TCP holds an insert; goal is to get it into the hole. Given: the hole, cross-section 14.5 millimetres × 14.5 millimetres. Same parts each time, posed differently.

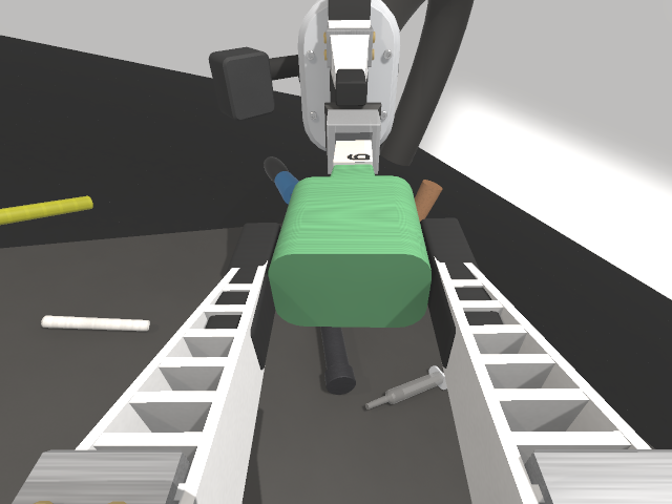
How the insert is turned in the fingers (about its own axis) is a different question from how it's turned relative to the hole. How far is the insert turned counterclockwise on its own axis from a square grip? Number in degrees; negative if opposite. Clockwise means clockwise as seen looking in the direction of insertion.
0
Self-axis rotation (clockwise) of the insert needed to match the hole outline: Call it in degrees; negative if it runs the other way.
+2
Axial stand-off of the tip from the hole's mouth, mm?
9.1 mm

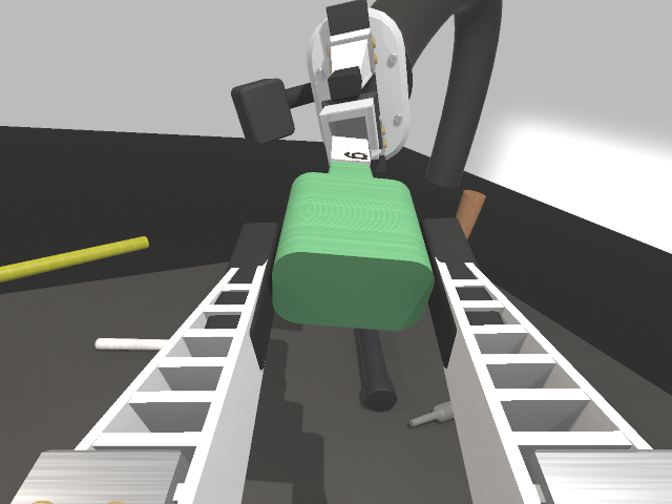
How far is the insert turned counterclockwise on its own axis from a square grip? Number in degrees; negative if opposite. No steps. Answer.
-8
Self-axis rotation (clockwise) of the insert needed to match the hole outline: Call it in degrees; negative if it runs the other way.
-16
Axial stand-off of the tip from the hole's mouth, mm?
12.2 mm

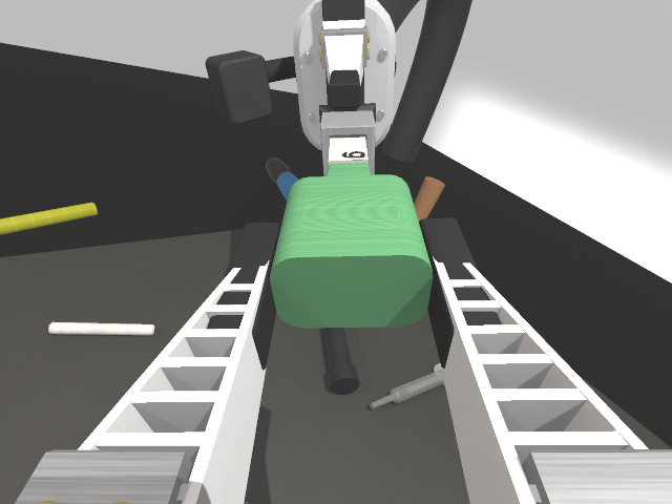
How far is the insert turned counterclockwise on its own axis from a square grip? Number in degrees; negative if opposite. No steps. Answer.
0
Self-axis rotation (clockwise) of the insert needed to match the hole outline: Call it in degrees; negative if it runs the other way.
0
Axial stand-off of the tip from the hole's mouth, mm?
8.5 mm

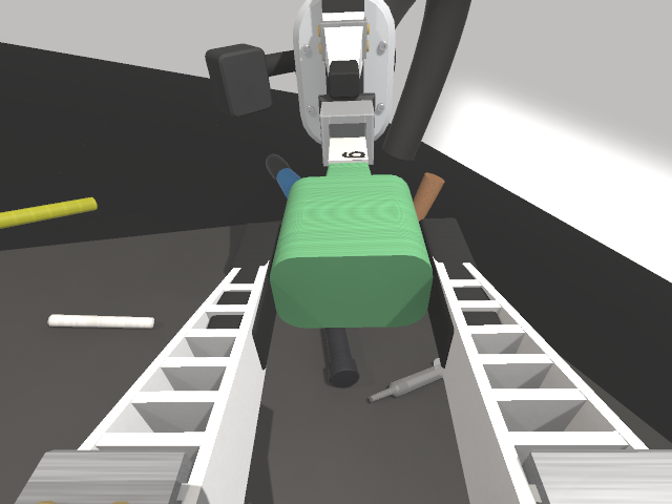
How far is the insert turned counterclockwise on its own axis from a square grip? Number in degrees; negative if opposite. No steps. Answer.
0
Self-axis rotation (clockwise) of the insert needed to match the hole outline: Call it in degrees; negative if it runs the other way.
0
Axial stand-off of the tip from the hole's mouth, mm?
11.3 mm

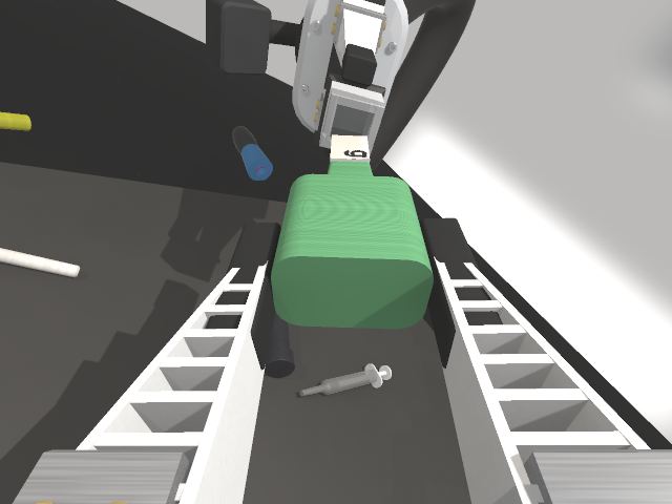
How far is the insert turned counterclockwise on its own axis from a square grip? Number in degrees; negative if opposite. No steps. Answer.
-4
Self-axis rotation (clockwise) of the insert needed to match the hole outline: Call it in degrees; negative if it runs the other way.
+12
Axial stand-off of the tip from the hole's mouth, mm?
10.3 mm

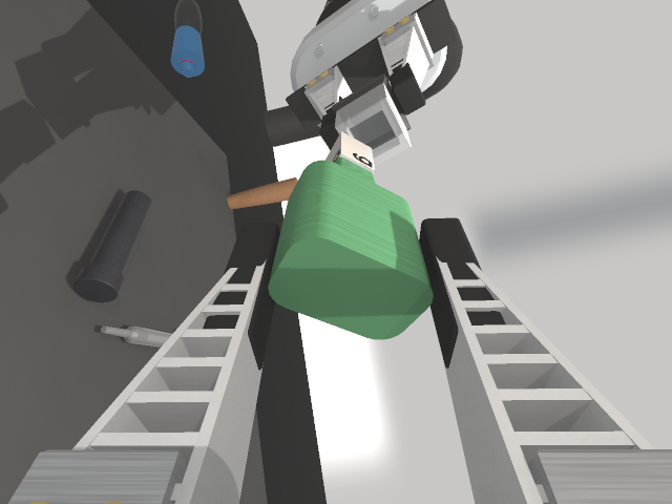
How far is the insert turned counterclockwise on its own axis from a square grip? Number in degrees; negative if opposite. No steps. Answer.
-31
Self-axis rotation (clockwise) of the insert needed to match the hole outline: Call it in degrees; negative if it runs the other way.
+30
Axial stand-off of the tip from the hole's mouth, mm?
2.2 mm

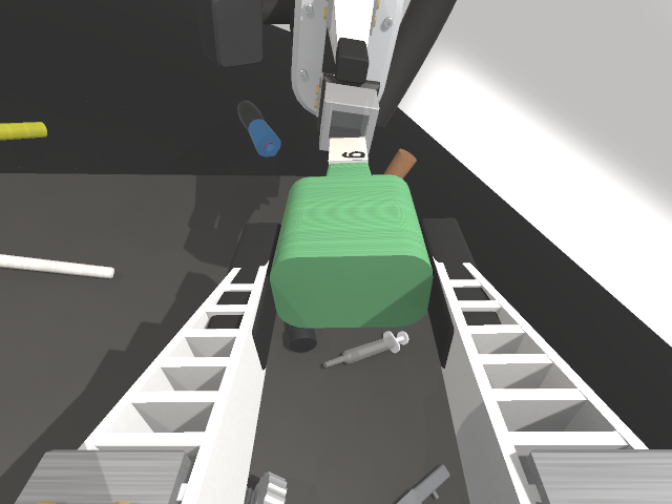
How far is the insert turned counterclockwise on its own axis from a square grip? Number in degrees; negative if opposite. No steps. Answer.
0
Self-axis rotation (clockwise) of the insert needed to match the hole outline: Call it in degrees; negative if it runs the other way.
+11
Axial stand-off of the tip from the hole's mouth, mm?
14.4 mm
